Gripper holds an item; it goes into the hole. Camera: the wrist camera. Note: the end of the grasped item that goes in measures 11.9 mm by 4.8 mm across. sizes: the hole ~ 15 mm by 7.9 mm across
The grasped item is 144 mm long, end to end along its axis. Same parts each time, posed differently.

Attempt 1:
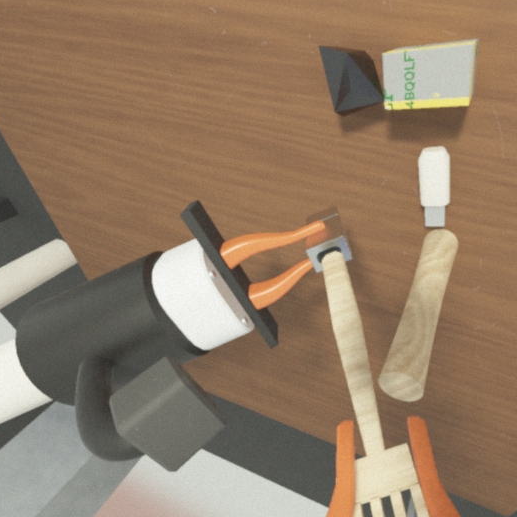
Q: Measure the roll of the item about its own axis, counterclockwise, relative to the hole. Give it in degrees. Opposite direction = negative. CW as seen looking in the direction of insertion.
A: -1
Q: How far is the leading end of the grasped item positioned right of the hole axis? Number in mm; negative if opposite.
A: 1.2
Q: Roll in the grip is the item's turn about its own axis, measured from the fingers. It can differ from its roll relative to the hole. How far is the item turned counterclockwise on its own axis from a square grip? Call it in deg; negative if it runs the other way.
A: 15
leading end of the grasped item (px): (331, 255)

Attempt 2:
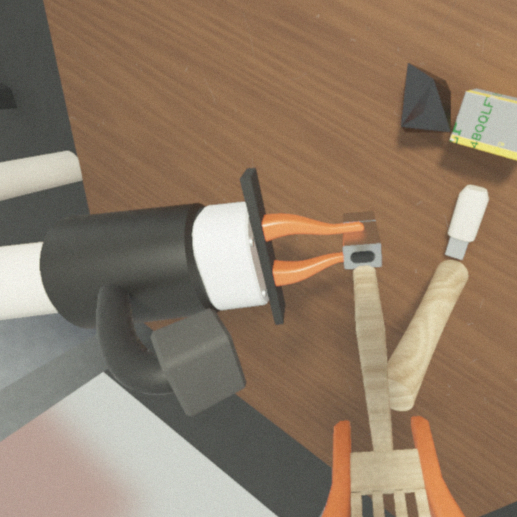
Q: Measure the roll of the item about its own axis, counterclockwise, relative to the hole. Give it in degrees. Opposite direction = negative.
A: 0
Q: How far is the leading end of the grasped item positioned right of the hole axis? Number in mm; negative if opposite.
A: 0.0
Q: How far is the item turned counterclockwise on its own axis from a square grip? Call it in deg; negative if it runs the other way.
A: 0
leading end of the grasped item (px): (363, 268)

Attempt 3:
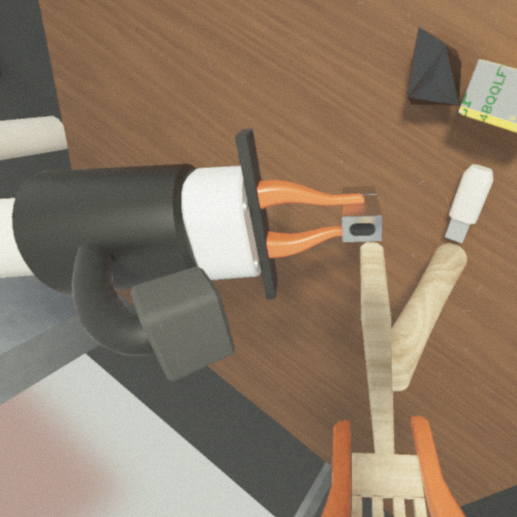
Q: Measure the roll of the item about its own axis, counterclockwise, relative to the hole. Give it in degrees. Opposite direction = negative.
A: -5
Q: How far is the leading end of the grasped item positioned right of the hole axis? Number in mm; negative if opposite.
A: 3.8
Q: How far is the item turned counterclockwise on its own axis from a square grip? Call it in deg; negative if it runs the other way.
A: -8
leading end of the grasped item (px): (371, 244)

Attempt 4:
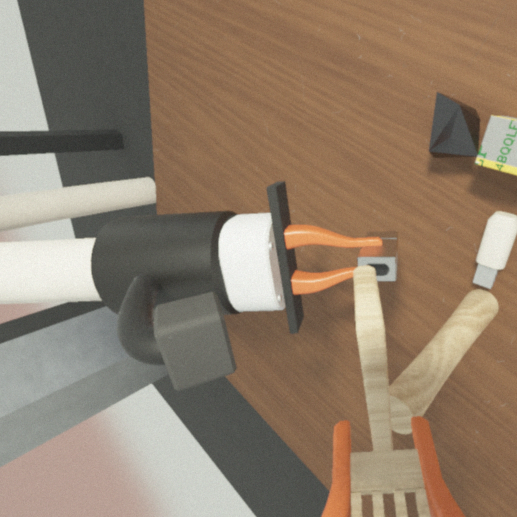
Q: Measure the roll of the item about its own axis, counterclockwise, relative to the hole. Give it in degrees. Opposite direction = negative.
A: 0
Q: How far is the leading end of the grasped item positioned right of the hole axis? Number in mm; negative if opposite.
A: -7.3
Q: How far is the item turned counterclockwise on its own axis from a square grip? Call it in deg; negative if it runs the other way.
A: 0
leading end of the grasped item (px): (363, 268)
